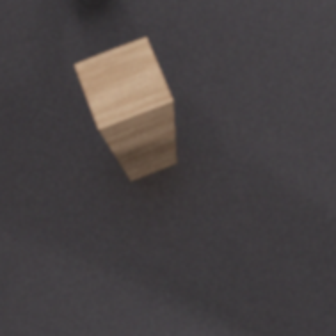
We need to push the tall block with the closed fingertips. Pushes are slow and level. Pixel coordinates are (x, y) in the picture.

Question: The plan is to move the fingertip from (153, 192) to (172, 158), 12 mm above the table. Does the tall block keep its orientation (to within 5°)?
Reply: No
